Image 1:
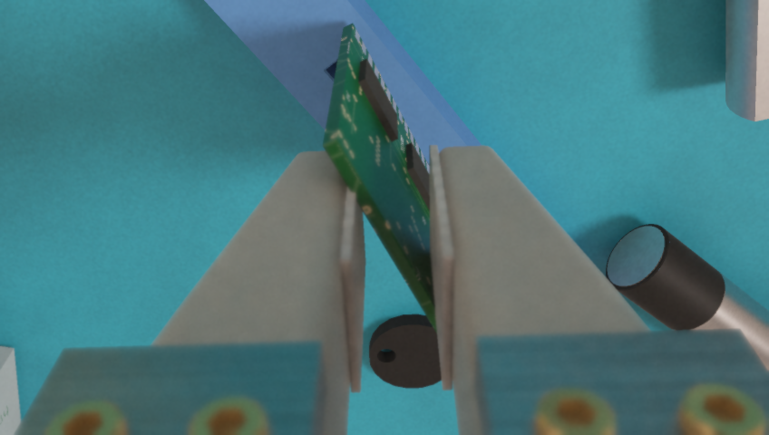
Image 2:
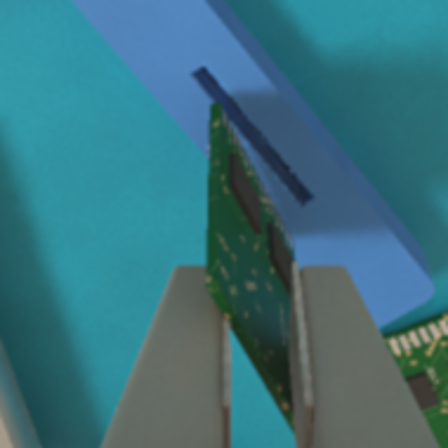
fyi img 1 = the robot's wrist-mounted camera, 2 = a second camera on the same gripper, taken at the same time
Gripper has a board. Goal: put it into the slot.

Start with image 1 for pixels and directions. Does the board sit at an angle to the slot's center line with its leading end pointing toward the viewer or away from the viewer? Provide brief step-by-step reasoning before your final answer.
Leading end at (393, 108)
30 mm back along its center line: (395, 204)
If it were straight, that would be at (395, 212)
The difference has a component of 8.5 px toward the viewer
At about 7.01 px/mm, that's 8.5 / 7.01 = 1.2 mm
Its tail end leans asin(1.2 / 30) = 2° that way, so its leading end points away from the viewer
=> away

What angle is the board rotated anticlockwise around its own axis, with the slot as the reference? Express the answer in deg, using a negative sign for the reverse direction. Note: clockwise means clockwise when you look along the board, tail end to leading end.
-11

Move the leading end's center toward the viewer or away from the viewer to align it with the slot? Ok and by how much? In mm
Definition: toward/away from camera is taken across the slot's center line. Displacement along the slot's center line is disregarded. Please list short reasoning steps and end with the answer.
Image 1: leading end at (393, 108), slot at (392, 135)
Image 2: leading end at (252, 173), slot at (254, 138)
Let g be the gap along the axis, d the offset away from image 1's camera, and s the offset to the right in image 1
s ≈ 0.1 mm
In image 1 it looks -4.1 mm out along the axis: 0.45 g + 0.89 d = -4.1
In image 2 it looks 5.7 mm out along the axis: 0.52 g - 0.85 d - 0.07 s = 5.7
Solving: g = 1.9 mm, d = -5.6 mm
=> away, 5.6 mm

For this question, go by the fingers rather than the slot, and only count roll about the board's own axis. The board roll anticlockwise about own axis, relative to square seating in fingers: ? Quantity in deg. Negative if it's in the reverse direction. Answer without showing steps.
25
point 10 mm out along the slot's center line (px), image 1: (393, 165)
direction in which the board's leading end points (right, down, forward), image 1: [0.00, -0.51, 0.86]
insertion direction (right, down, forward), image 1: [0.00, -0.55, 0.84]
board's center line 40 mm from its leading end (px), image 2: (262, 365)
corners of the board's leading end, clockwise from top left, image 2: (209, 104), (218, 100), (293, 238), (284, 242)
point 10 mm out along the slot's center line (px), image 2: (256, 172)
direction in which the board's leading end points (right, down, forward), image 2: [0.00, -0.40, 0.92]
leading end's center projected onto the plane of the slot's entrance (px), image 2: (252, 167)
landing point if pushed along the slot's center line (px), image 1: (393, 104)

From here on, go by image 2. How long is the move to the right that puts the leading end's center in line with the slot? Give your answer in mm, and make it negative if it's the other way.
0.6
